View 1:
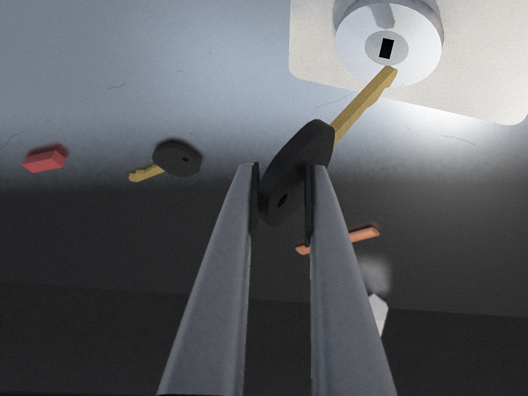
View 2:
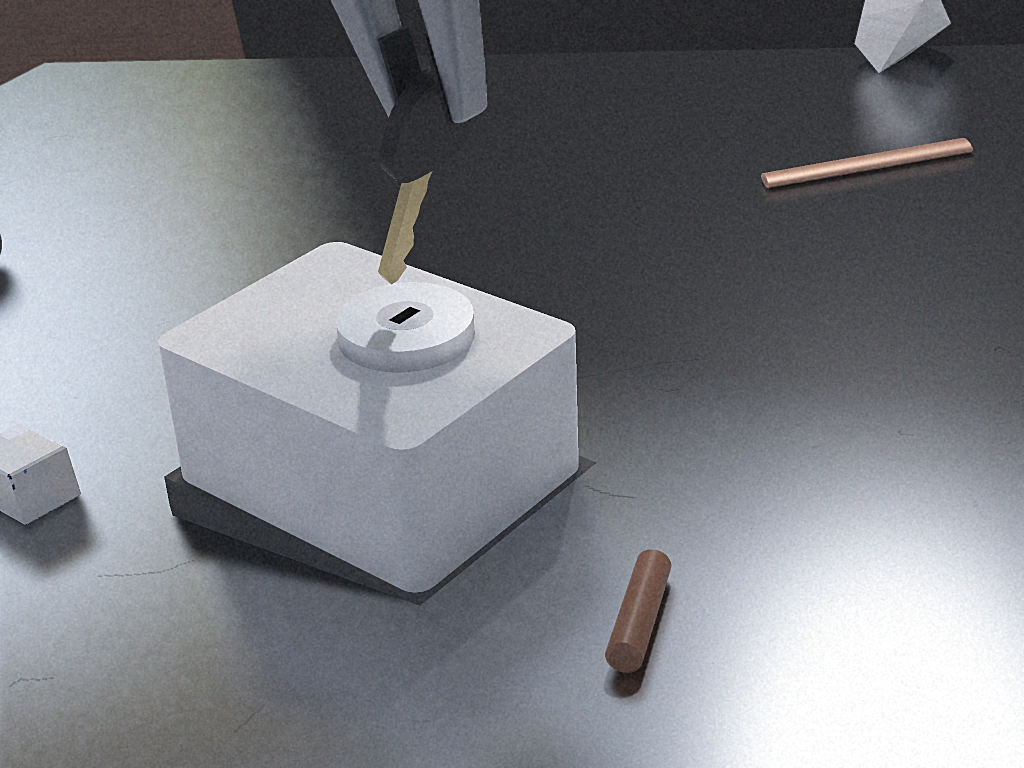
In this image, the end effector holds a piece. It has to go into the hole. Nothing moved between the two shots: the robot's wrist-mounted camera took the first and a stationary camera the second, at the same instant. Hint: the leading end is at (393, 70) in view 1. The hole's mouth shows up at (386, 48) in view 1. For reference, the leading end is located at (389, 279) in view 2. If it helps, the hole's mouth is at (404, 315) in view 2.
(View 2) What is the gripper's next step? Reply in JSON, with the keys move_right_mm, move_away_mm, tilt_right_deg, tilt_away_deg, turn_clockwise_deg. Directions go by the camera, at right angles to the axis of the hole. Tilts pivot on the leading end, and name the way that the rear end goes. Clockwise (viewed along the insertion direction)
{"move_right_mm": 2.5, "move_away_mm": -2.4, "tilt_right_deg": -15, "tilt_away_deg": 15, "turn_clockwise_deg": 0}
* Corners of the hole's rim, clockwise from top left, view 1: (383, 37), (394, 40), (389, 59), (378, 57)
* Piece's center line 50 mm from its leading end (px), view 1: (283, 188)
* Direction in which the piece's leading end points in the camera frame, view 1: [0.63, -0.67, 0.40]
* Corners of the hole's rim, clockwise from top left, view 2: (388, 320), (410, 306), (421, 310), (399, 324)
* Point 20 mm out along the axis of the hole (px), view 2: (397, 235)
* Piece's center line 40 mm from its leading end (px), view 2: (428, 137)
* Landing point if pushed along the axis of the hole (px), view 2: (392, 311)
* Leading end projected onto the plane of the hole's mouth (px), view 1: (398, 51)

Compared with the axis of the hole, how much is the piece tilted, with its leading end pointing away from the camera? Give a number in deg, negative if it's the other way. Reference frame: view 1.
-1
